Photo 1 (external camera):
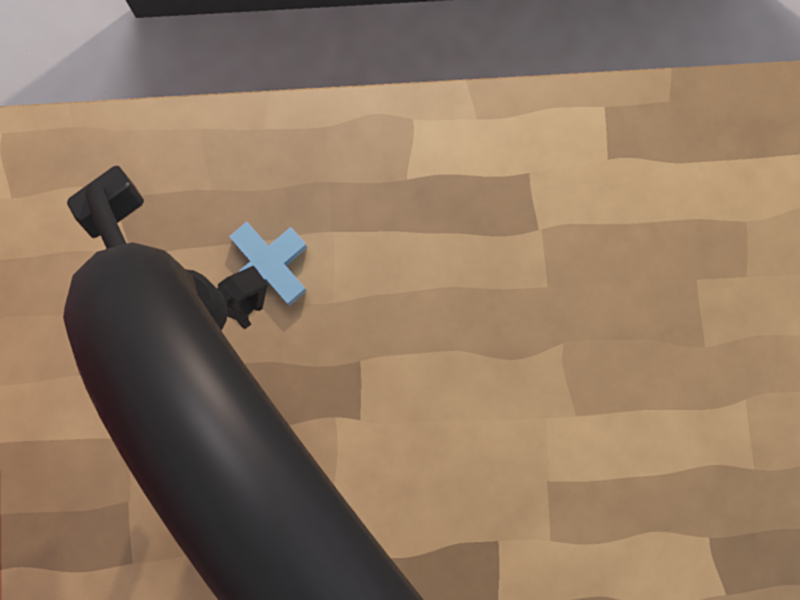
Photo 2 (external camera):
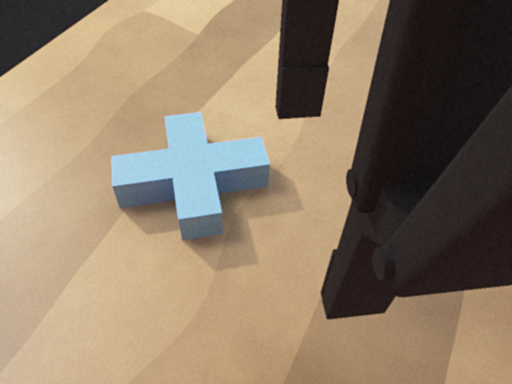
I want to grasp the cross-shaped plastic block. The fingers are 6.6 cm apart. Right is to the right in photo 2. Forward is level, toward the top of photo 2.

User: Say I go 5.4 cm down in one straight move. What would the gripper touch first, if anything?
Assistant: Nothing
